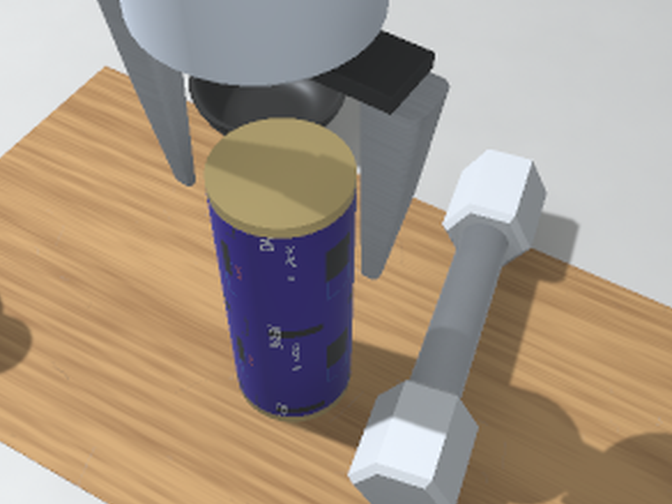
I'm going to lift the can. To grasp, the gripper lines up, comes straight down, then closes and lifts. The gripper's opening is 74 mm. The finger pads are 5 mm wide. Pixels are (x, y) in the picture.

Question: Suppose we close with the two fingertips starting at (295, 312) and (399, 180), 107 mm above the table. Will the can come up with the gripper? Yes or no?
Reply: No
